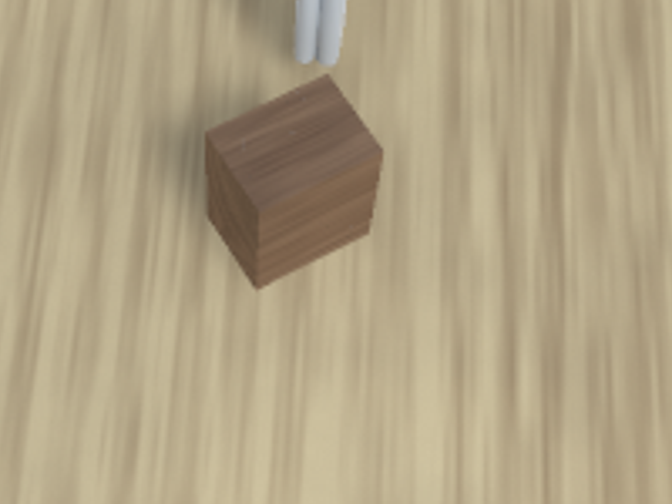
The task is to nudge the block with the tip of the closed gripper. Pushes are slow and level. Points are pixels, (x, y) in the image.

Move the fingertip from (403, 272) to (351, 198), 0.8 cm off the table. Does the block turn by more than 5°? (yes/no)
yes

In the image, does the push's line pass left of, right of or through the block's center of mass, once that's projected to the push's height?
Right of it

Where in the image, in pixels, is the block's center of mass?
(290, 184)

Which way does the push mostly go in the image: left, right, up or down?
up
